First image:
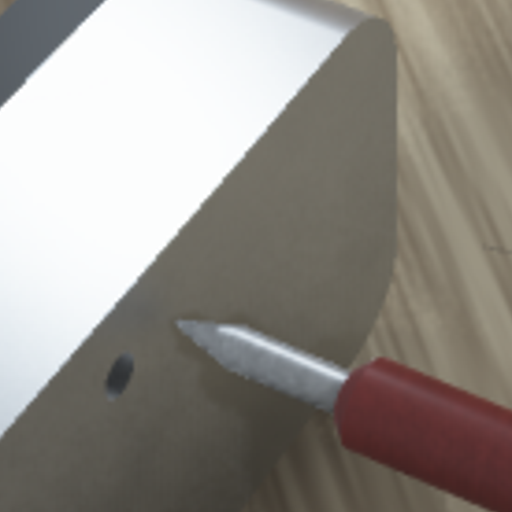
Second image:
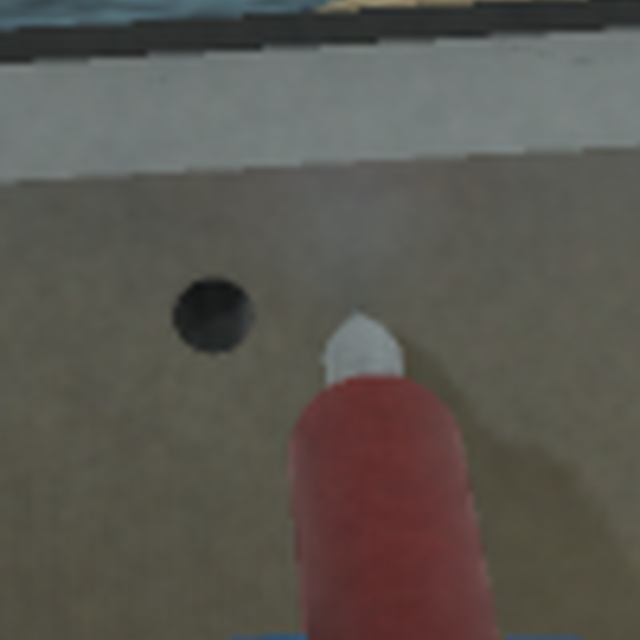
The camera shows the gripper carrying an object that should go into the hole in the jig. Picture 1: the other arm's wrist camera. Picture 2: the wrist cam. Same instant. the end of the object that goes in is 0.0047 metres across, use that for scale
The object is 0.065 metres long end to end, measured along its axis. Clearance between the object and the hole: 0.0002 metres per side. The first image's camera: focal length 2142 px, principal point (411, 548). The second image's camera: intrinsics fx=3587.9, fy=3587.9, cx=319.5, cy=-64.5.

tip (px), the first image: (177, 322)
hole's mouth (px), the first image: (119, 375)
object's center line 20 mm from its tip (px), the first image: (347, 395)
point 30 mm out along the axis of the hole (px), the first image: (381, 491)
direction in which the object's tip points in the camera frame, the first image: [-0.88, -0.39, 0.28]
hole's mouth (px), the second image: (213, 315)
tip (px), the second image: (356, 316)
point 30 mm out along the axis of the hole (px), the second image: (218, 510)
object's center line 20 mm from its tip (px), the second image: (373, 440)
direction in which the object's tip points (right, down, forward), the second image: [-0.04, -0.26, 0.97]
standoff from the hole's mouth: 1 mm
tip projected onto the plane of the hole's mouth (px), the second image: (356, 310)
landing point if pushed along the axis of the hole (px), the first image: (168, 318)
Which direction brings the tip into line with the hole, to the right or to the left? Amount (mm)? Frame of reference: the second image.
9 mm left
